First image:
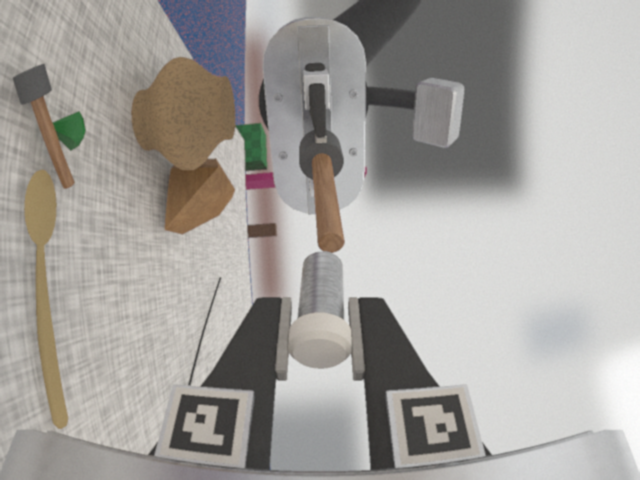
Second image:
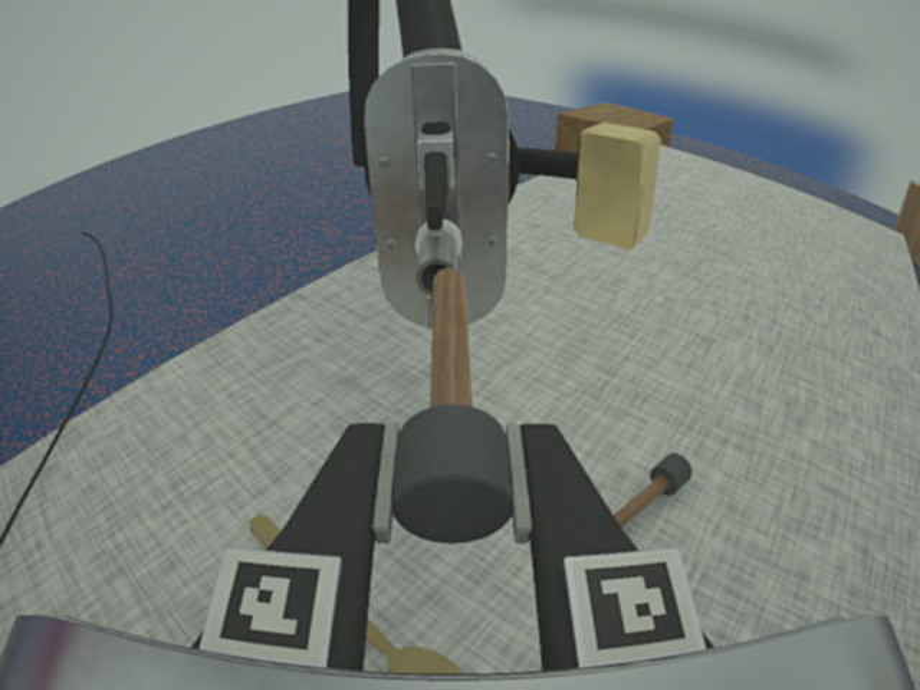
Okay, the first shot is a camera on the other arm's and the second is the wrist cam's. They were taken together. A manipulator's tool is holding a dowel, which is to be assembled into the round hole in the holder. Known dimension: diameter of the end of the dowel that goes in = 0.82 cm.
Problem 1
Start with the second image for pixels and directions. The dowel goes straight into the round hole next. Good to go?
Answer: No. Tilt the dowel's tail end 4.4 degrees to the near side, pivoting on its tip. Shift the dowel 3 mm left and 3 mm to the far side. Then slide it straight in.
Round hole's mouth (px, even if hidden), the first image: (322, 267)
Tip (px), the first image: (331, 243)
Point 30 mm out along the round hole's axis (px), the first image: (324, 210)
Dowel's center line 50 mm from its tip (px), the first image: (322, 168)
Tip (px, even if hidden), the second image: (449, 280)
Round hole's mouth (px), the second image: (436, 278)
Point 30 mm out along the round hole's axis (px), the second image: (433, 336)
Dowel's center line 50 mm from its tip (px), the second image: (451, 418)
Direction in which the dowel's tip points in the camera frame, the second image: [-0.02, -0.61, 0.79]
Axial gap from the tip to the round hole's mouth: 7 mm
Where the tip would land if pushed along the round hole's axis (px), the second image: (449, 270)
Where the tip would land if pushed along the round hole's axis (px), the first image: (331, 257)
